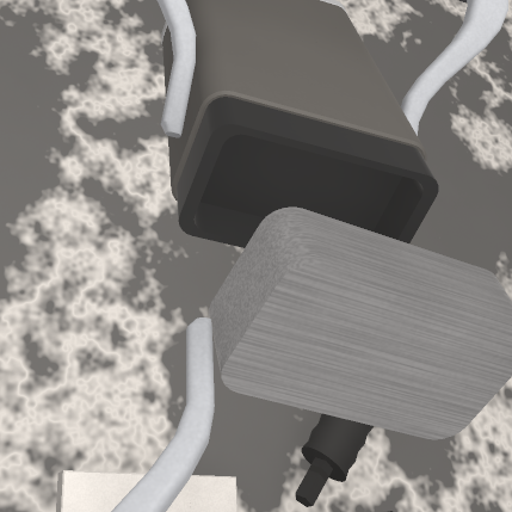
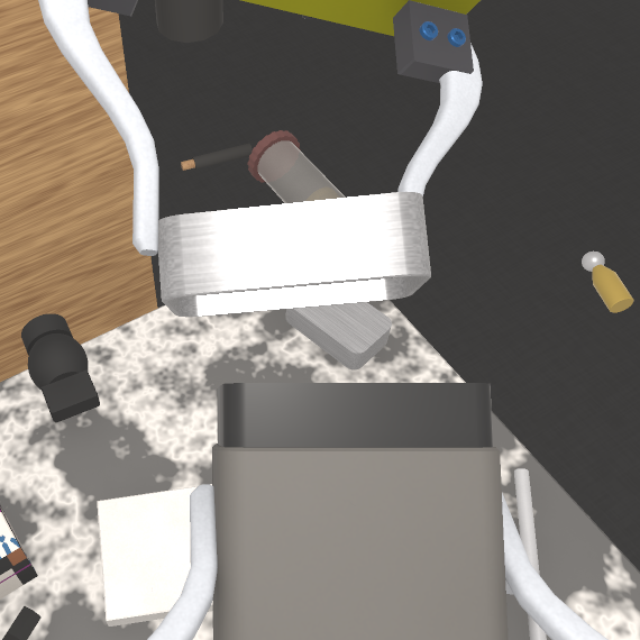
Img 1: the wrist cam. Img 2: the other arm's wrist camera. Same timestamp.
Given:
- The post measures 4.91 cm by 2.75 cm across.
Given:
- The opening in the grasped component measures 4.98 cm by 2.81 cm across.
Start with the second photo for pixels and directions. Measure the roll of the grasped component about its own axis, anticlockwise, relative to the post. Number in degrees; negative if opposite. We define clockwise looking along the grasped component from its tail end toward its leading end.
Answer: -7

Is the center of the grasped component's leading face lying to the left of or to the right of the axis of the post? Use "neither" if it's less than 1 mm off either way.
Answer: left

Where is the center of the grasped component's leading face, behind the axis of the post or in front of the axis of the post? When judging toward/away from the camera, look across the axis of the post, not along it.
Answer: behind

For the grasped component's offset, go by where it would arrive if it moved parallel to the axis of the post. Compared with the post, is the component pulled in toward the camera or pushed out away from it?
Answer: Pushed out

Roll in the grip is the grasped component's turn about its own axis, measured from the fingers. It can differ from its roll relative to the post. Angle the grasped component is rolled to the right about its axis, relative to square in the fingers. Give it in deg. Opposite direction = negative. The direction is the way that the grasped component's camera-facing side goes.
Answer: -26
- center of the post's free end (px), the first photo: [308, 206]
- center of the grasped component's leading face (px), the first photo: [355, 298]
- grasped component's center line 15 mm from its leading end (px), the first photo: [379, 356]
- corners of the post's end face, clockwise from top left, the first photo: [216, 119], [446, 180], [387, 281], [173, 231]
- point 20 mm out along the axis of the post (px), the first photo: [327, 267]
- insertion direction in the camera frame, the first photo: [-0.04, -0.52, 0.85]
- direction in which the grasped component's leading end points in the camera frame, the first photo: [-0.11, -0.54, 0.83]
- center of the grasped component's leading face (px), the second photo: [292, 298]
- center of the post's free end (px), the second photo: [344, 386]
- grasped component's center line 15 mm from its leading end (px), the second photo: [286, 227]
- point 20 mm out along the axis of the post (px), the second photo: [342, 286]
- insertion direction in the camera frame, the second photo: [0.00, 0.99, -0.11]
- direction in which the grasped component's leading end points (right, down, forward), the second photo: [0.07, 0.99, -0.11]
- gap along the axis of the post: 18.5 mm
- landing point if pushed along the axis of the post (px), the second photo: [294, 387]
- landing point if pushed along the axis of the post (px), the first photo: [335, 240]

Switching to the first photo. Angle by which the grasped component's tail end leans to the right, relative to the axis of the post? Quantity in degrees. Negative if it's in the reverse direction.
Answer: +3
